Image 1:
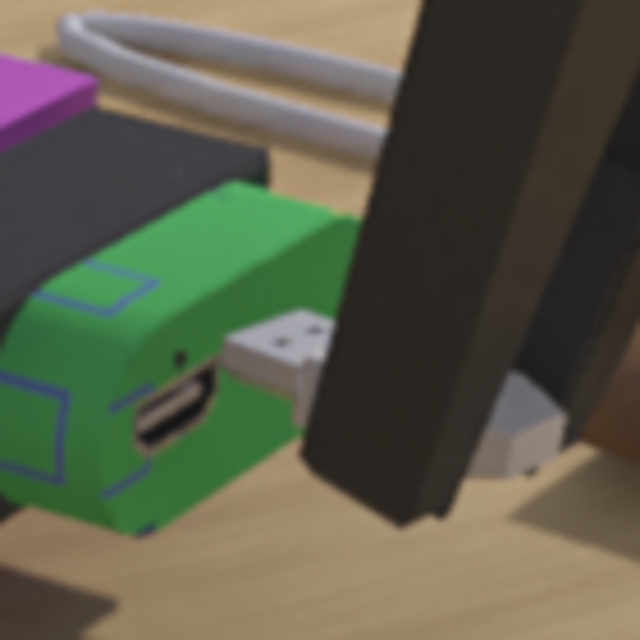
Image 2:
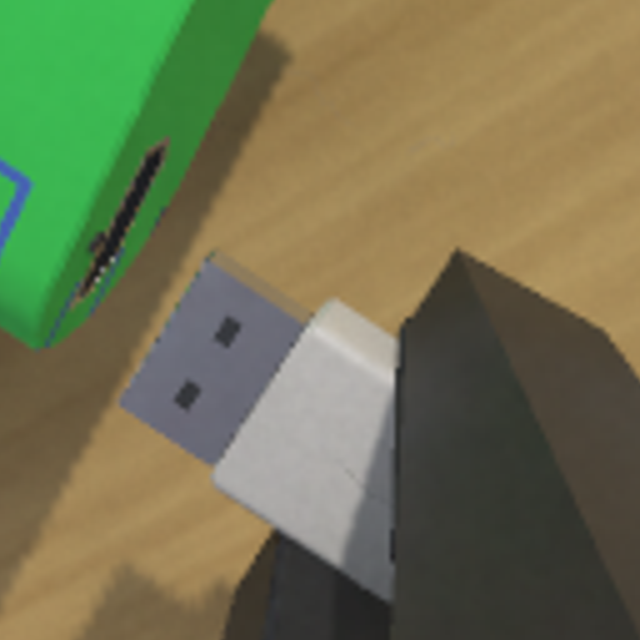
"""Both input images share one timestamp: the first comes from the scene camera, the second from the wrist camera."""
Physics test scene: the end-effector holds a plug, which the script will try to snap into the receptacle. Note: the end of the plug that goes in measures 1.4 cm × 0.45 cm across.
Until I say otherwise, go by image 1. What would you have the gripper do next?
Swing the plug's back end 4° toward the top of the picture, pivoting on its tip. Twist it 7° anticlockwise, as seen from its back end. Move the plug 8.2 mm toward the bottom of the picture and 4.1 mm further from the camera. Then slide it straight in.

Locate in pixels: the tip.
(257, 344)

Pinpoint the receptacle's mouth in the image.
(176, 409)

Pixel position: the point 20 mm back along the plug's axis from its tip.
(434, 409)

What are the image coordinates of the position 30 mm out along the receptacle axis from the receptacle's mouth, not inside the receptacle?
(445, 485)

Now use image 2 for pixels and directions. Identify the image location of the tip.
(168, 322)

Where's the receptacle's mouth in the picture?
(123, 219)

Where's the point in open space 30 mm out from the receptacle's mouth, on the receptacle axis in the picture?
(438, 424)

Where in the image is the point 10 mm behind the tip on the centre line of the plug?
(279, 395)

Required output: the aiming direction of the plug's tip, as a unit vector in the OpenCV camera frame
[-0.83, -0.55, -0.01]

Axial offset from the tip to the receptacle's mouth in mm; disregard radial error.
8.8 mm

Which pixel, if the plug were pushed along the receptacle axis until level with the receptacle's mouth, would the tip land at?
(72, 258)

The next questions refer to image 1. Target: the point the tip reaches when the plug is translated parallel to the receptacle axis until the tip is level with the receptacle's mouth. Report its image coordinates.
(179, 323)
